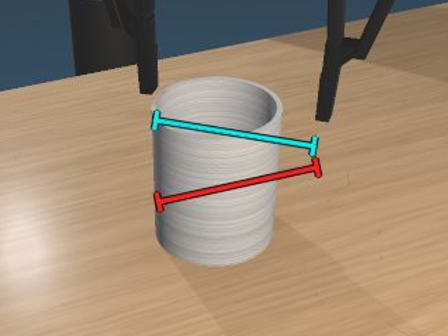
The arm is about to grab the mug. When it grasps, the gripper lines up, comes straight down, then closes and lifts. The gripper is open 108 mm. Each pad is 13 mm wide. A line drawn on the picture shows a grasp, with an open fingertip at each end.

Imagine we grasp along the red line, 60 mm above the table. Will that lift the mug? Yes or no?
No
